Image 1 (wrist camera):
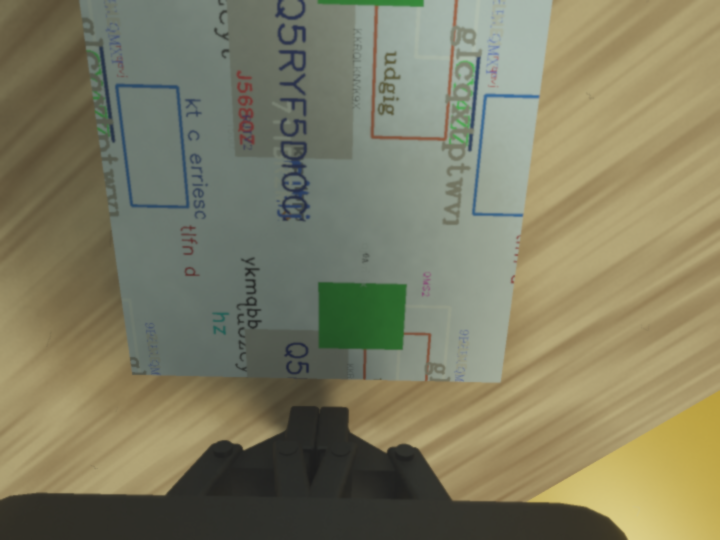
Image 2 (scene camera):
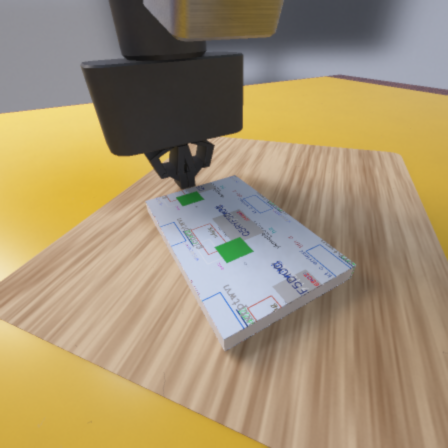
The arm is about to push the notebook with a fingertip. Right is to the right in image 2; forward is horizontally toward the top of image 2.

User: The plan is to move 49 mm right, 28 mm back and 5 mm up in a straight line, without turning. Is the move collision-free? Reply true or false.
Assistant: false
